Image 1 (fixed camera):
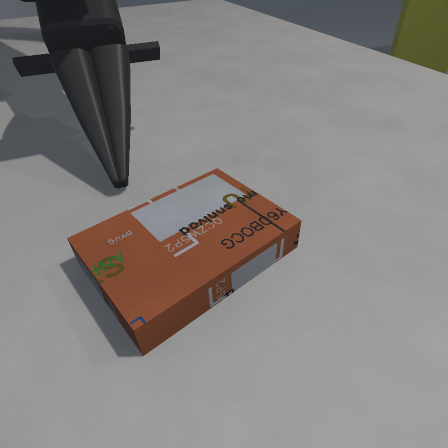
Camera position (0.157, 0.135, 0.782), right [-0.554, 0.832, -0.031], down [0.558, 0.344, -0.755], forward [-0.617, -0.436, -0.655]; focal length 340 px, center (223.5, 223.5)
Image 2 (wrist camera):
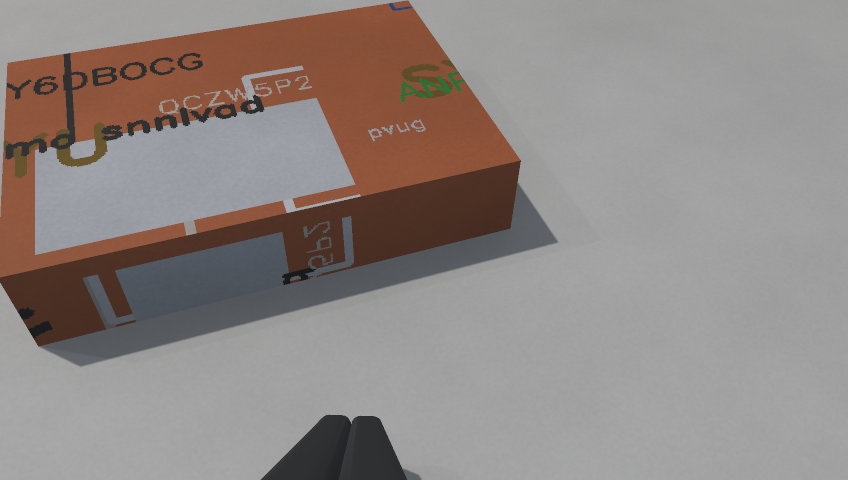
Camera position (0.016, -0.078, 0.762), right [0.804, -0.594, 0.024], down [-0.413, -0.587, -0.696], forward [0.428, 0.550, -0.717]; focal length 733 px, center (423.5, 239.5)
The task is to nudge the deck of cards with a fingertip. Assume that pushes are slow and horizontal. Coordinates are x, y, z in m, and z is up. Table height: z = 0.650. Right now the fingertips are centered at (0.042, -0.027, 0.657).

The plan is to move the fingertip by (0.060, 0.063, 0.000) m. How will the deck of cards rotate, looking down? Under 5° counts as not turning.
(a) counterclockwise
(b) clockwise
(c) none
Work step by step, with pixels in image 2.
The push goes from (351, 448) to (423, 117).
In image 2, it goes mostly up.
The center of mass is at (254, 144). Projected to the push's height, it's at (256, 153).
The push's line passes right of the center of mass.
Pushing up, right of the center of mass, turns it counterclockwise.
Answer: a

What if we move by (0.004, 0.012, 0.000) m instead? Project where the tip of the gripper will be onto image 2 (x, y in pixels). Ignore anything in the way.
(334, 381)

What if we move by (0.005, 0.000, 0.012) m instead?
(373, 392)

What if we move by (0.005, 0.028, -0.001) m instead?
(291, 322)

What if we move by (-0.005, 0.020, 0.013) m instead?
(250, 332)
